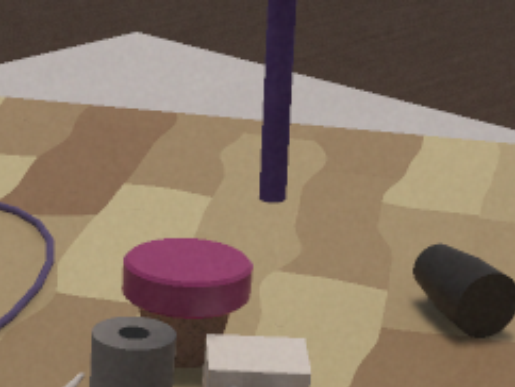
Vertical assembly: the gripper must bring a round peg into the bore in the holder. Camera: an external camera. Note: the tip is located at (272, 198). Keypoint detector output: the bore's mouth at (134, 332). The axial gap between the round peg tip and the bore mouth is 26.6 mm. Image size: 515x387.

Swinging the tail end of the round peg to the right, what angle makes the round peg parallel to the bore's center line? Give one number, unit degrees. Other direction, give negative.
3
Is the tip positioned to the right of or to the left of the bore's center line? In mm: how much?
26 mm right
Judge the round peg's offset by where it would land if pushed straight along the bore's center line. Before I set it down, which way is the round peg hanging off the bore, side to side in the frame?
Right
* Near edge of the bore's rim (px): (133, 339)
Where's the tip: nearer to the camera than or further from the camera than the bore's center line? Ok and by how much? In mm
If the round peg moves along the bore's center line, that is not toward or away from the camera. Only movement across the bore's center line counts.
12 mm further
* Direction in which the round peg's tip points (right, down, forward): [0.03, 0.87, 0.49]
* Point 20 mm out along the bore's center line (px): (139, 241)
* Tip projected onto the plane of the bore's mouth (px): (260, 319)
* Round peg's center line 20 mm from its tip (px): (277, 101)
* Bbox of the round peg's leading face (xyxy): [259, 194, 285, 203]
